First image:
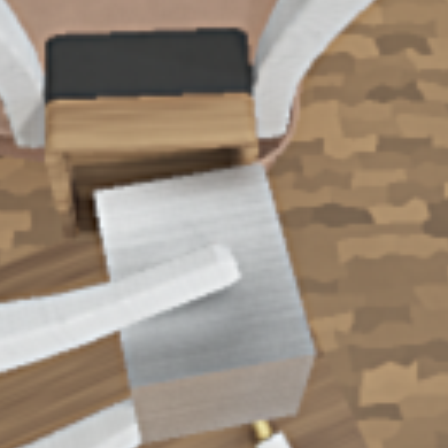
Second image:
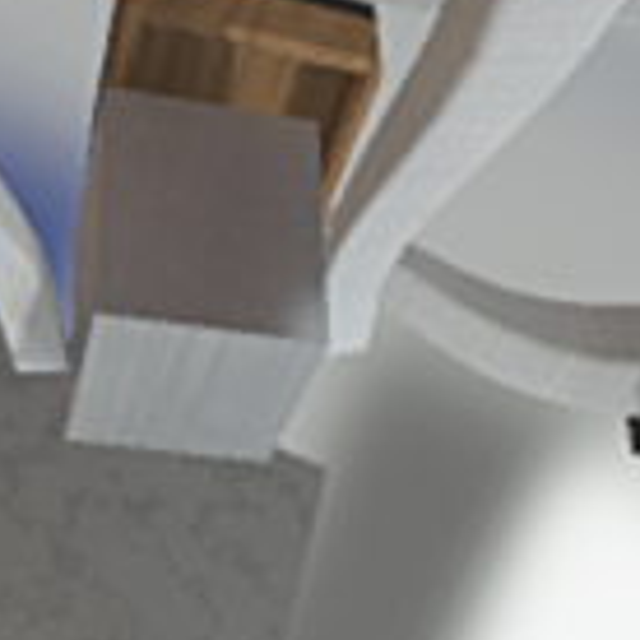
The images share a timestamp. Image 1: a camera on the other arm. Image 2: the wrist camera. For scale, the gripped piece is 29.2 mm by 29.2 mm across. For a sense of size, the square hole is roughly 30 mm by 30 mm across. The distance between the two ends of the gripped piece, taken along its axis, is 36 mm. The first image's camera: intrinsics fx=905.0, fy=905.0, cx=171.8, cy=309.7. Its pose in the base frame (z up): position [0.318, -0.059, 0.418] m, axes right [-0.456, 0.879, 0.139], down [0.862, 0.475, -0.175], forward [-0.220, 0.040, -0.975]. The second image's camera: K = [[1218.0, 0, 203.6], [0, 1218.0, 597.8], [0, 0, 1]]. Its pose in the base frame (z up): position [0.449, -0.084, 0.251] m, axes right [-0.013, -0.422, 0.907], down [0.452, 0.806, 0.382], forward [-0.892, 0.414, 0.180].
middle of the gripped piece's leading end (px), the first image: (180, 221)
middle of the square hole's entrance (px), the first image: (153, 197)
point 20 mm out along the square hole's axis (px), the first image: (158, 298)
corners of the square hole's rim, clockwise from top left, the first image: (61, 157), (241, 149), (230, 230), (79, 237)
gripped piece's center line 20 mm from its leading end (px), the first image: (201, 317)
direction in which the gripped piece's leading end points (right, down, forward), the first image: [-0.19, -0.89, 0.42]
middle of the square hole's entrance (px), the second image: (224, 145)
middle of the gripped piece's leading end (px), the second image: (189, 181)
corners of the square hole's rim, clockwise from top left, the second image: (141, 25), (360, 77), (294, 246), (102, 206)
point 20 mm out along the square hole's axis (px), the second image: (222, 242)
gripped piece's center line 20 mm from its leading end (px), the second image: (189, 295)
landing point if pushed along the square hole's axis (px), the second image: (190, 166)
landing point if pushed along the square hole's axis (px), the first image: (179, 206)

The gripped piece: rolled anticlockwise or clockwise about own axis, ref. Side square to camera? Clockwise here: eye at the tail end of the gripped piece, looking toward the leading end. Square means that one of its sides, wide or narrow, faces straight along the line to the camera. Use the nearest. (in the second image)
clockwise

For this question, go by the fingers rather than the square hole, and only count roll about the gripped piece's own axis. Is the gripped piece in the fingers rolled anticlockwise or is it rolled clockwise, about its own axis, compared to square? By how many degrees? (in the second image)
clockwise, 14°

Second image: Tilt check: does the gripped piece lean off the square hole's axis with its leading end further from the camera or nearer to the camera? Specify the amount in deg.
nearer, 9°

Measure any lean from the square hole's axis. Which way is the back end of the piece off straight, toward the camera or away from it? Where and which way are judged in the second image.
Away from the camera, by 9°.

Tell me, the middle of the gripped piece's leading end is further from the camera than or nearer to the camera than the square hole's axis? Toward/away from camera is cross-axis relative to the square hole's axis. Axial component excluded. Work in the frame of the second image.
further

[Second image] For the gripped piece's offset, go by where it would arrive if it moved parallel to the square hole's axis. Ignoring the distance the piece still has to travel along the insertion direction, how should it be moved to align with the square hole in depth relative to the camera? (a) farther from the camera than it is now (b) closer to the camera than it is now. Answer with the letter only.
b

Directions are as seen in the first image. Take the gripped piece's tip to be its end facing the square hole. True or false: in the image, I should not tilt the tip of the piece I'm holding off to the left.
True
